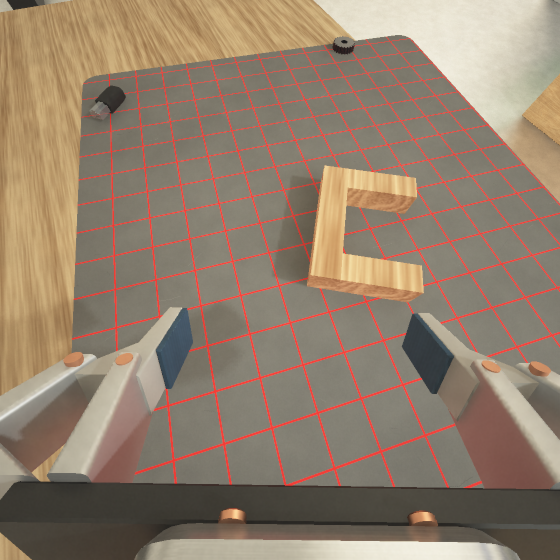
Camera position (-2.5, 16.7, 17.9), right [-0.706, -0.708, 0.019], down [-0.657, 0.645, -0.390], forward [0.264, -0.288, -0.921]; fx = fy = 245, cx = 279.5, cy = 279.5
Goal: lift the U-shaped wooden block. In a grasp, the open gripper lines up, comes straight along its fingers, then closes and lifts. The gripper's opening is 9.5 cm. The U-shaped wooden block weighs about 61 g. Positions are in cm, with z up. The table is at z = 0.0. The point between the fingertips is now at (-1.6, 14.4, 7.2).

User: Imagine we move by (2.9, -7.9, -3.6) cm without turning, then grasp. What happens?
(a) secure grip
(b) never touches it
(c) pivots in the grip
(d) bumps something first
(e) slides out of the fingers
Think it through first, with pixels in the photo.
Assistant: Open fingertips: (274, 228) and (409, 231)
Their height above the table: 3.6 cm
Way in: clear.
Between the pads: nothing. They close 0.9 cm to the side of it.
Answer: b

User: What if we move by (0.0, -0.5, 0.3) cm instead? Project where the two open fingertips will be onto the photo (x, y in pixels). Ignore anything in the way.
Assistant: (199, 315) and (416, 320)
